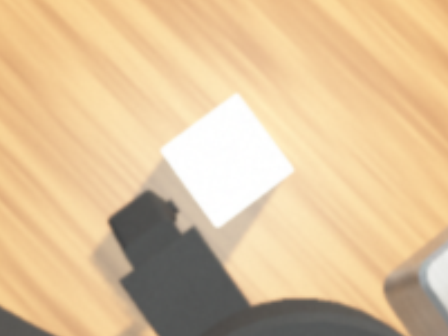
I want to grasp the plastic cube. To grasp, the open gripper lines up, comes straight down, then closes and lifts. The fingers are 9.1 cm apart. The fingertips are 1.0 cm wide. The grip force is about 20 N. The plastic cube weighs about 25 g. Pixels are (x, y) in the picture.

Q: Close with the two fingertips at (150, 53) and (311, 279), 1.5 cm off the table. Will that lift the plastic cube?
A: Yes.
